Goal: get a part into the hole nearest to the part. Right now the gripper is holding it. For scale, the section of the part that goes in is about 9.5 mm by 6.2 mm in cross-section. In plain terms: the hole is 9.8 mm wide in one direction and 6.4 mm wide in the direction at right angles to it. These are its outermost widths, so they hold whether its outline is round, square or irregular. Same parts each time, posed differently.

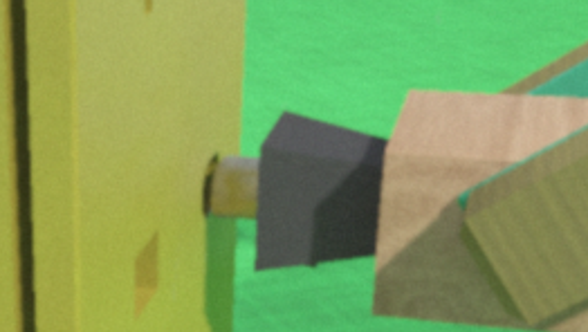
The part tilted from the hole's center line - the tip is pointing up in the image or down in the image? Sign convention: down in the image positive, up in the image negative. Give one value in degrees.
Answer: 0

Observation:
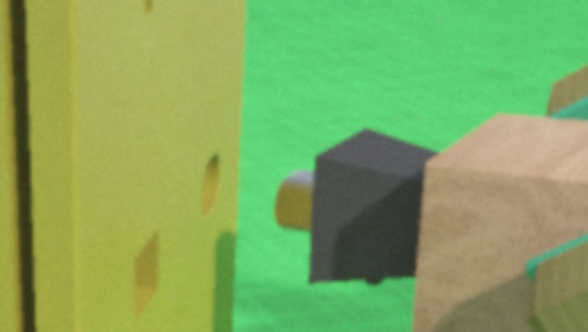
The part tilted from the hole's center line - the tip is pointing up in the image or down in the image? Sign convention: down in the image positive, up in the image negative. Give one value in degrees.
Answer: -3

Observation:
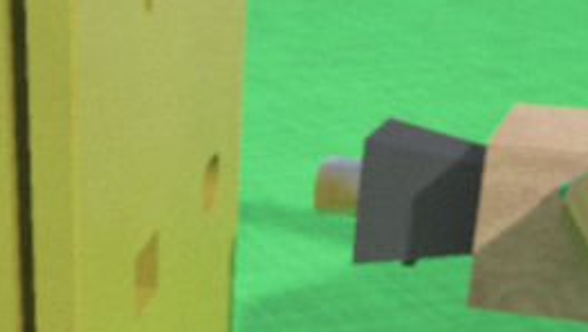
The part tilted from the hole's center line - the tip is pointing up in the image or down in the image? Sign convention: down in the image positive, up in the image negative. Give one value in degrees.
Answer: -2

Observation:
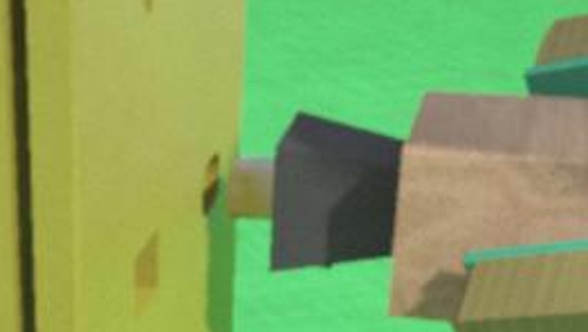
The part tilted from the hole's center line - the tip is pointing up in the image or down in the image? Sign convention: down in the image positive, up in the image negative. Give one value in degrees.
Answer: 0

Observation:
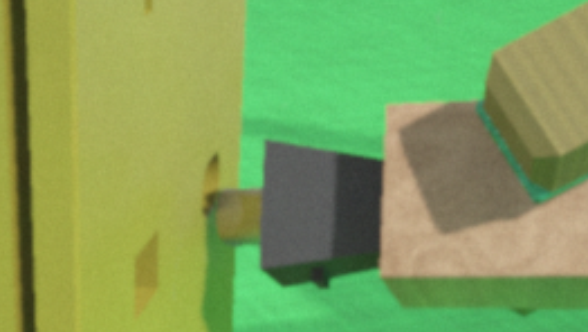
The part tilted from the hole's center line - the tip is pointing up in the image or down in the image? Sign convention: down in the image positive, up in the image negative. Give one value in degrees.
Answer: 6

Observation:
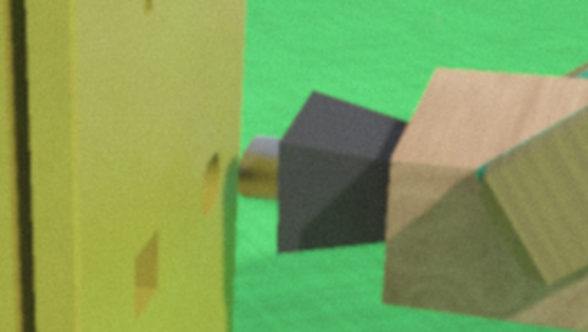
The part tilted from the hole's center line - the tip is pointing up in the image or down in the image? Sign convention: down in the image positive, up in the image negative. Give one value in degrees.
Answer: -2
